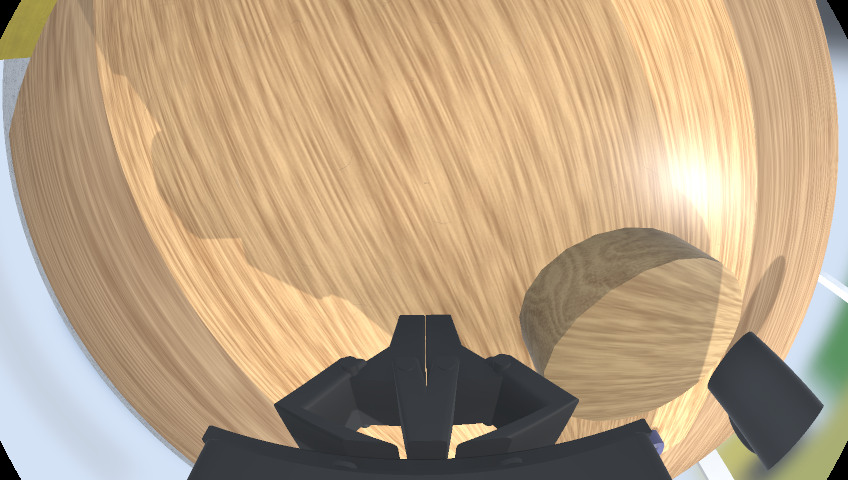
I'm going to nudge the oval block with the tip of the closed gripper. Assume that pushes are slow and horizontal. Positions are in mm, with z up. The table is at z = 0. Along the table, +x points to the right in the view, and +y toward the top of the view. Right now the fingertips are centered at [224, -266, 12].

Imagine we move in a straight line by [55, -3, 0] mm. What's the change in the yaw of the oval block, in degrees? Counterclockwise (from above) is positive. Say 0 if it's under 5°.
0

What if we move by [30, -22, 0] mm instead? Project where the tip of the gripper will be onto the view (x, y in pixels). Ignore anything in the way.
[498, 377]

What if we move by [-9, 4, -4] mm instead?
[399, 323]

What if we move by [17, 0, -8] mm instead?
[469, 325]

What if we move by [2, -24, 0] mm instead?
[430, 382]
